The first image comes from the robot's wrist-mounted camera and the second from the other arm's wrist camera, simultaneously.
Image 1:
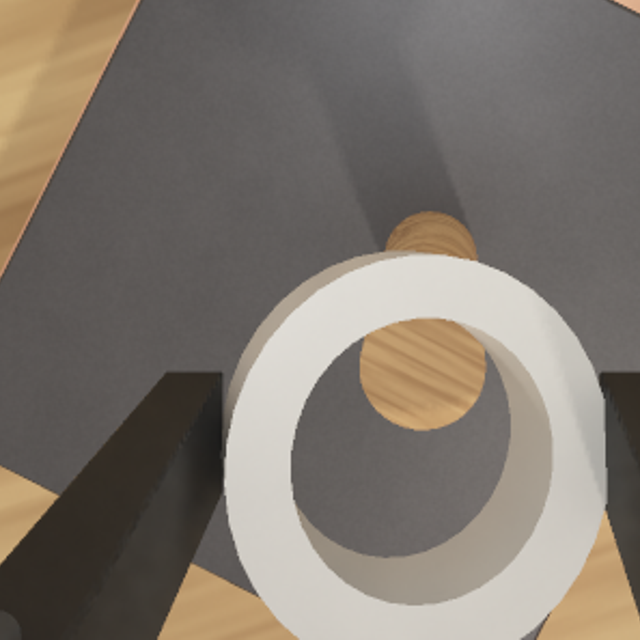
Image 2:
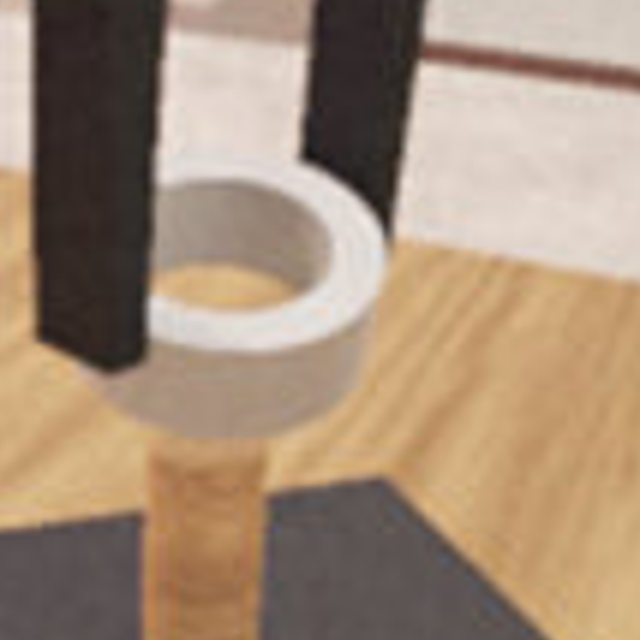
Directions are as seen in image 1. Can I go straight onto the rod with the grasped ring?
Not yet. Swing the grasped ring's rear end 12.1° to the left and 15.3° further from the camera, pivoting on its leading end. Then push it straight on.
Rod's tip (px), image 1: (422, 367)
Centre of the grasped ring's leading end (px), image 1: (397, 429)
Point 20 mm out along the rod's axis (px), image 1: (416, 443)
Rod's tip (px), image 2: (208, 440)
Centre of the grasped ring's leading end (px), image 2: (217, 333)
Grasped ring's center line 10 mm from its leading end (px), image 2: (223, 271)
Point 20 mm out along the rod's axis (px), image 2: (216, 292)
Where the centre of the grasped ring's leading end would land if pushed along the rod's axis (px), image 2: (212, 431)
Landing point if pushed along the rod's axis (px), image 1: (403, 379)
